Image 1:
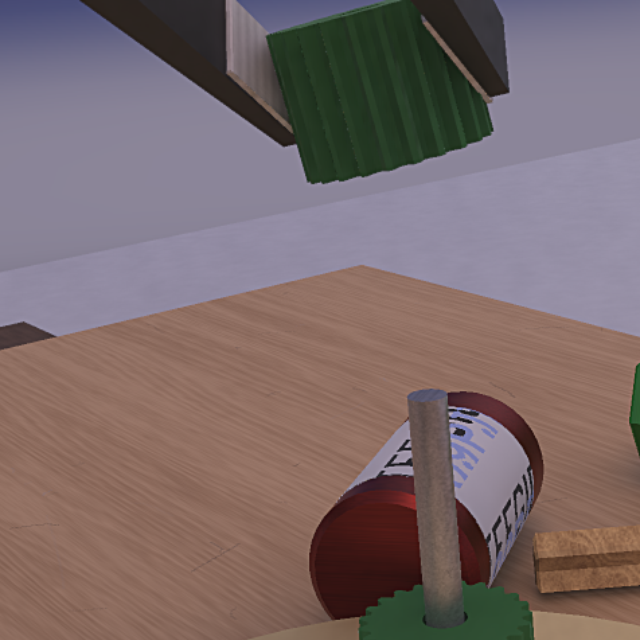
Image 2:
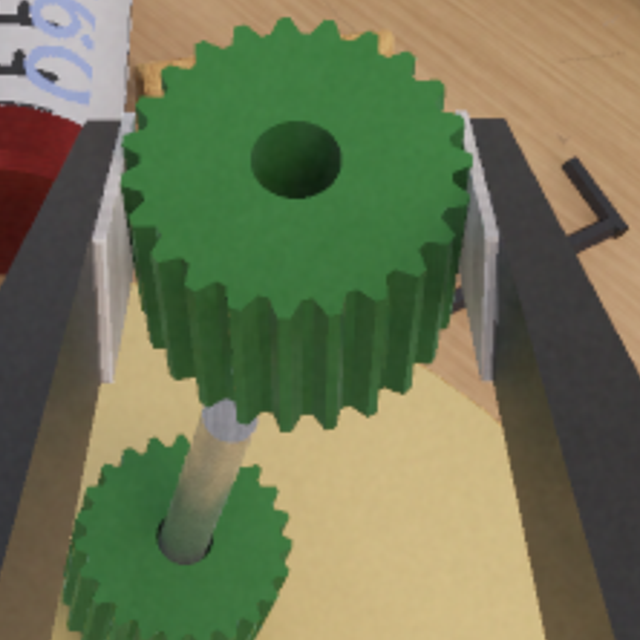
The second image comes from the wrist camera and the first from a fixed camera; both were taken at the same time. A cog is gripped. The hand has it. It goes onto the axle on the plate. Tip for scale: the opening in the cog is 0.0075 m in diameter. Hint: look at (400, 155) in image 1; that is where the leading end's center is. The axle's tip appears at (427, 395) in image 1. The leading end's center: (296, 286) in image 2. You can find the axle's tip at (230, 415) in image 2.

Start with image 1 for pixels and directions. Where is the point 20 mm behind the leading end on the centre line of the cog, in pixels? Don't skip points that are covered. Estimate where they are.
(364, 24)

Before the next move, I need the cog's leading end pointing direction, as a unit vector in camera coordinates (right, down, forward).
[0.26, 0.94, 0.22]

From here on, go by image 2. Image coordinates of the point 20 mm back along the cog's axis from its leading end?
(296, 173)

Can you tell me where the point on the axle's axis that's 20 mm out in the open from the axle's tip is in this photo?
(260, 336)

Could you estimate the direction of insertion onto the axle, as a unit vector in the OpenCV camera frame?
[-0.19, 0.55, 0.81]

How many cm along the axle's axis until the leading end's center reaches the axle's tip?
3.91 cm

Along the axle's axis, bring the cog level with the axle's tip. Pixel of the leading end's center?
(231, 452)

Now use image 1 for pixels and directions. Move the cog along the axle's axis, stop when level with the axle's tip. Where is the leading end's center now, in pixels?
(420, 404)

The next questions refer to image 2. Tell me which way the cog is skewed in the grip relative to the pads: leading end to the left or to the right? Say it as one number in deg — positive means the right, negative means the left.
0

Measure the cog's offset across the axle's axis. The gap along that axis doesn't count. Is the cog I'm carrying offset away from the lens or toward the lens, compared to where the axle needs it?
It's offset toward the lens.

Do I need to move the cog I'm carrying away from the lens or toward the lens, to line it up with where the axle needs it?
I need to move it away from the lens.

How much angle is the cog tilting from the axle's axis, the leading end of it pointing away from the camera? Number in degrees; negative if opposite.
4

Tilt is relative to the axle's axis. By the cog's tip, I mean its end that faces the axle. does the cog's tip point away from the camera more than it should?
yes

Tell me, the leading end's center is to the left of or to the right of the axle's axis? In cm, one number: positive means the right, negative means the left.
0.16

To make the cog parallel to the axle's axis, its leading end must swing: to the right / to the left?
left

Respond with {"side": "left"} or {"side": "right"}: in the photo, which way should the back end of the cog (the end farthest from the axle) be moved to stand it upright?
{"side": "right"}
